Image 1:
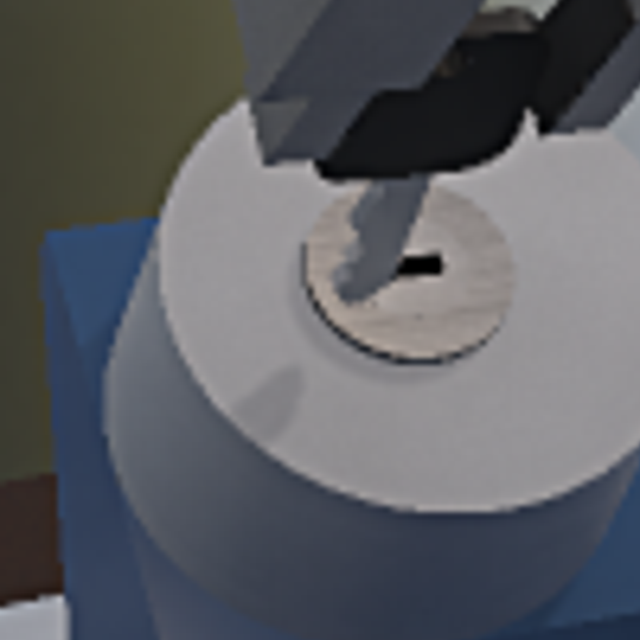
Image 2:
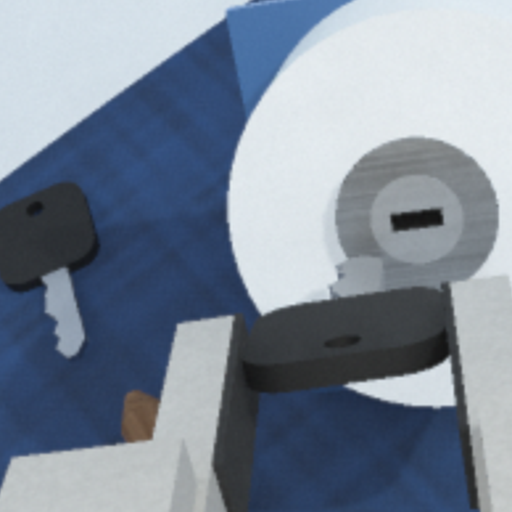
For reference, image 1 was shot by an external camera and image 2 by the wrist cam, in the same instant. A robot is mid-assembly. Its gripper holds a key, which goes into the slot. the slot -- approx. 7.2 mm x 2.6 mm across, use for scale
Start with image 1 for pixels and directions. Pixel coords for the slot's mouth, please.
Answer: [411, 267]
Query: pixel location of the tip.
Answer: [350, 296]
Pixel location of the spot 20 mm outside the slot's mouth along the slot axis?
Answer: [456, 163]
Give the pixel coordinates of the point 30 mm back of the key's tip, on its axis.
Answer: [422, 110]
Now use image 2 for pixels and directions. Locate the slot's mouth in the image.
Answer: [416, 219]
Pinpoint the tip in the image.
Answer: [358, 264]
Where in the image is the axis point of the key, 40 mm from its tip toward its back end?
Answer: [344, 359]
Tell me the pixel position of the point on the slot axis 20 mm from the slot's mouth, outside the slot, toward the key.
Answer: [412, 272]
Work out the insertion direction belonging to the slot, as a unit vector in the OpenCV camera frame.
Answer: [0.13, -0.38, 0.92]
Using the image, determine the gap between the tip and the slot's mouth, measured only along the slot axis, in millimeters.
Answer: 3.0 mm
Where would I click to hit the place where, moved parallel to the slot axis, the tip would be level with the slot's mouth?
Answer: [360, 256]
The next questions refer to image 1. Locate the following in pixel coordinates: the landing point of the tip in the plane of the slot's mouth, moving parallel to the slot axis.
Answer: [344, 312]
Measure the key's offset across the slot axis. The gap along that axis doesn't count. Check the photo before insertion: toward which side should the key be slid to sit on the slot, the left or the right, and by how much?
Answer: The right, 4.7 mm
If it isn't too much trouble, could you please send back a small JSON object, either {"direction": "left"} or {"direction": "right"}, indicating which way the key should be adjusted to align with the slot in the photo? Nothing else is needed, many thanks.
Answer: {"direction": "right"}
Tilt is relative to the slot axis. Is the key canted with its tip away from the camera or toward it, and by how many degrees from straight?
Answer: Tip toward the camera, 6.6°
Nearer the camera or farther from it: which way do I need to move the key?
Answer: Farther from it.
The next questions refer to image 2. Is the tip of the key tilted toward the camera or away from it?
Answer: away
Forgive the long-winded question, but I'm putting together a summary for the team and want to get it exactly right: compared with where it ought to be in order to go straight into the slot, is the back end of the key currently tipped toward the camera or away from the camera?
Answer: Toward
